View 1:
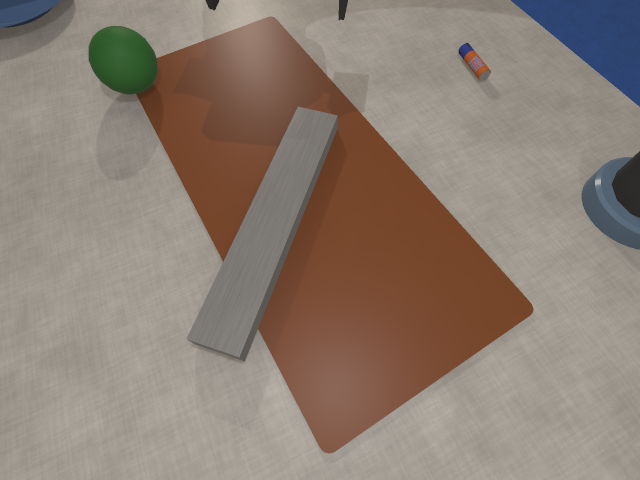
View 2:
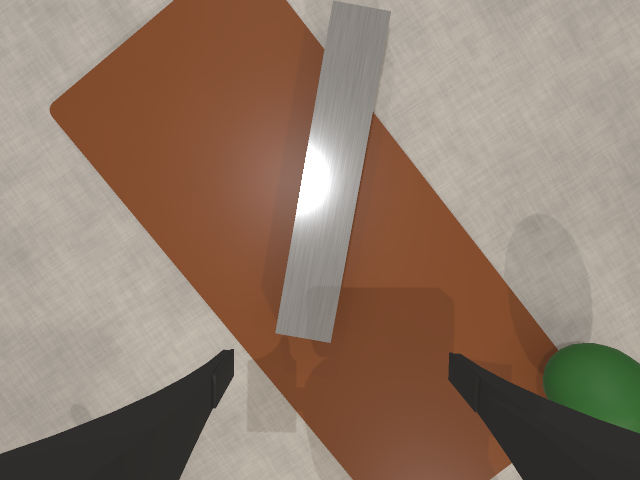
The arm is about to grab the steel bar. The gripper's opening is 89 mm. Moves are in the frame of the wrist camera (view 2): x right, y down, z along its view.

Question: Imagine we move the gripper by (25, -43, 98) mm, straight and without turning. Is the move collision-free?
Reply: Yes.

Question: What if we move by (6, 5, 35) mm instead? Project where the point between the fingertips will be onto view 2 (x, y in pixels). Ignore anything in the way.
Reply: (349, 348)

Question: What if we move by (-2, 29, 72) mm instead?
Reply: (330, 367)
